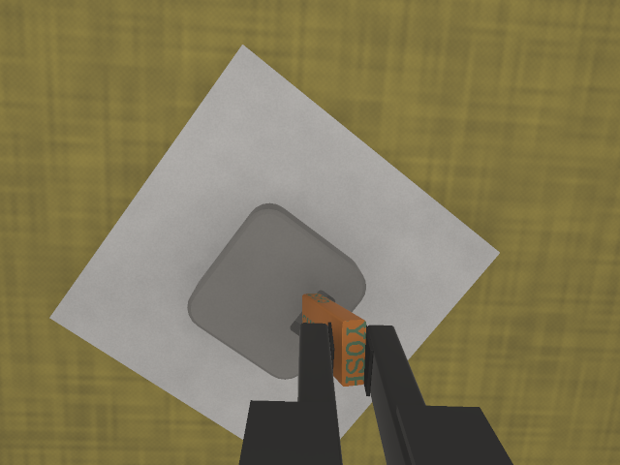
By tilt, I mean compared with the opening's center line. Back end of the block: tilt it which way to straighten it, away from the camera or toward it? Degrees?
Away from the camera, 6°
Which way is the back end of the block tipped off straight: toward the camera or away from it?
The back end is tipped toward the camera.
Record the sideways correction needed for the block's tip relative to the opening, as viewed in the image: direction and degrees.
Right, 14°
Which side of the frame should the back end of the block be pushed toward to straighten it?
Left
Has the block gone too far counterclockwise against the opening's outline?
Yes
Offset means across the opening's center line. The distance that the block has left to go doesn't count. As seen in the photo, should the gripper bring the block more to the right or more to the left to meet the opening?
It should bring it more to the right.
